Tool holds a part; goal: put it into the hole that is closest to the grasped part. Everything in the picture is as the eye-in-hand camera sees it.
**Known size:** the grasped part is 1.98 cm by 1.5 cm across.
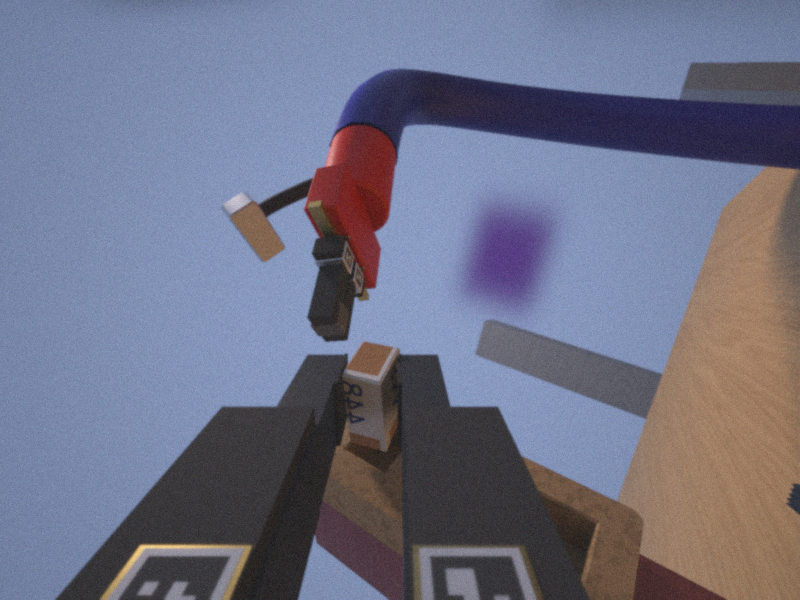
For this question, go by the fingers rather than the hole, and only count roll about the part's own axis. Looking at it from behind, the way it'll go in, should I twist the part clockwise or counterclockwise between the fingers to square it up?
counterclockwise
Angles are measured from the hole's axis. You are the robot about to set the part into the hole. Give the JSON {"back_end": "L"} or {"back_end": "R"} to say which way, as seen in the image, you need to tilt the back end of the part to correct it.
{"back_end": "R"}
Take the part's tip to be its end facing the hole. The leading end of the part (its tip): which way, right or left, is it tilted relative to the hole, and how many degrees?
Right, 2°
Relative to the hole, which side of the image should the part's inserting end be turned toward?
Left
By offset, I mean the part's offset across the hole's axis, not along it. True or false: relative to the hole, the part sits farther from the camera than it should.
True
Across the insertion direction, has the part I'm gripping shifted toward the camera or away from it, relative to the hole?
It has shifted away from the camera.
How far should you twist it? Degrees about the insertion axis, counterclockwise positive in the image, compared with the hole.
-15
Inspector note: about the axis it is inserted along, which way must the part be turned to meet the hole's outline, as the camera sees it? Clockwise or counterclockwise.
clockwise
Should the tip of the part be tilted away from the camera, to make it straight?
No
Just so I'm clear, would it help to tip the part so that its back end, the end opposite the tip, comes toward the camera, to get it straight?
No
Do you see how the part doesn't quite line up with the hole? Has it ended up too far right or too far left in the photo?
It's ended up too far left.
